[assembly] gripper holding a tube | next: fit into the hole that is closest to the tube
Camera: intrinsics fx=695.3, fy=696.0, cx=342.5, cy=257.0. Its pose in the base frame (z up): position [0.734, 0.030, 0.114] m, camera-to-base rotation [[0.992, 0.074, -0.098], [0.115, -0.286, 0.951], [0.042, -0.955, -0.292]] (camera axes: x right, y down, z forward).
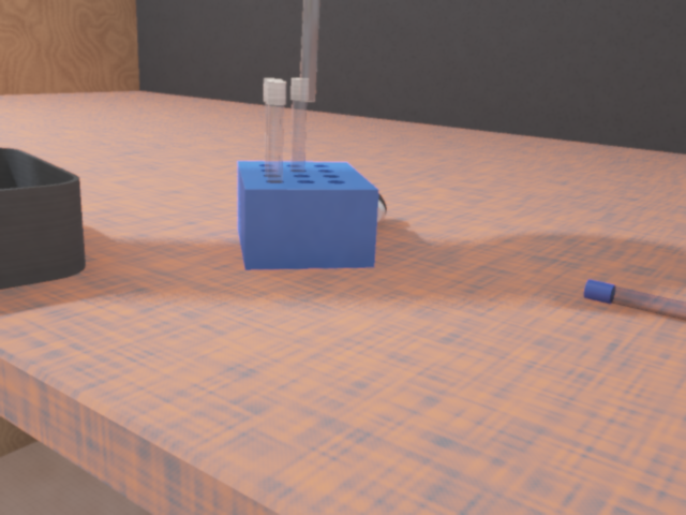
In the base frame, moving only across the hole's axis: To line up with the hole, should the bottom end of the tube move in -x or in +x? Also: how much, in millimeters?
0.6 mm +x

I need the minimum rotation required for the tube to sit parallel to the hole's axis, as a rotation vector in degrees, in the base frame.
[0, -1, 0]

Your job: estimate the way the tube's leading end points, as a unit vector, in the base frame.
[-0.02, 0.01, -1.00]

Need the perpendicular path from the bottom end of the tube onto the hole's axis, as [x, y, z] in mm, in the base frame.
[0.6, -0.5, 0.0]

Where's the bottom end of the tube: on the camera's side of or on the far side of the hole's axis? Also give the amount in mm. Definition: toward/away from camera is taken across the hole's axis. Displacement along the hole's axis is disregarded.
Hard to tell from this view: somewhere between 8.0 mm to the camera's side and 5.0 mm to the far side. A closer look or another angle would help.

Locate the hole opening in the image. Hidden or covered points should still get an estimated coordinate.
(305, 181)

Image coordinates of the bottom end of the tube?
(307, 101)

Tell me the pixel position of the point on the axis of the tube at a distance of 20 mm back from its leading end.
(308, 61)

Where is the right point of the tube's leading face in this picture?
(314, 101)

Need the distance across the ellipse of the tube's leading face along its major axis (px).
14

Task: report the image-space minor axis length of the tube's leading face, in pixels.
1

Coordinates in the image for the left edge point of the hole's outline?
(296, 181)

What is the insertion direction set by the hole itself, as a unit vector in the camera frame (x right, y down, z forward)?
[-0.04, 0.96, 0.29]

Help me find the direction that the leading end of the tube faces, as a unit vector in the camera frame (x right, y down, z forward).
[-0.06, 0.95, 0.30]

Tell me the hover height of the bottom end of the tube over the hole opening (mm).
42.2

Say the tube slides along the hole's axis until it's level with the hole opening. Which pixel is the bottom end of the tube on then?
(304, 181)

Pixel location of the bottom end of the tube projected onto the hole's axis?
(308, 101)

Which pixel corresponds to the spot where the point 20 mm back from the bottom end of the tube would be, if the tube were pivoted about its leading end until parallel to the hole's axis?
(308, 61)
